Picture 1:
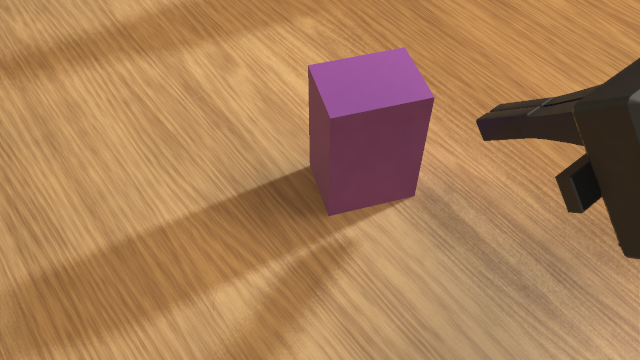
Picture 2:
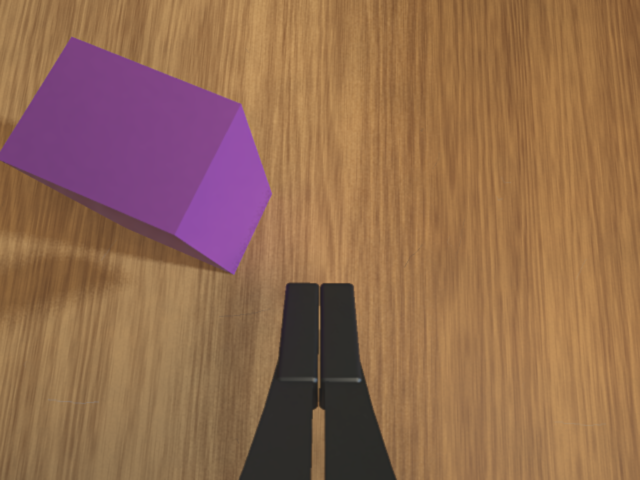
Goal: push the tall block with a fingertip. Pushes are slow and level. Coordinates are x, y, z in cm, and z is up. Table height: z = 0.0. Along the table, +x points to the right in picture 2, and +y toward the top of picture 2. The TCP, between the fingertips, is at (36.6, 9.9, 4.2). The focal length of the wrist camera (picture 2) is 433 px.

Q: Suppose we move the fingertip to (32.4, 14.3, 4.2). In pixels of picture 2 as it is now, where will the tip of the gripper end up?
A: (180, 151)

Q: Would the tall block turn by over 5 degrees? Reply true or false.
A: true
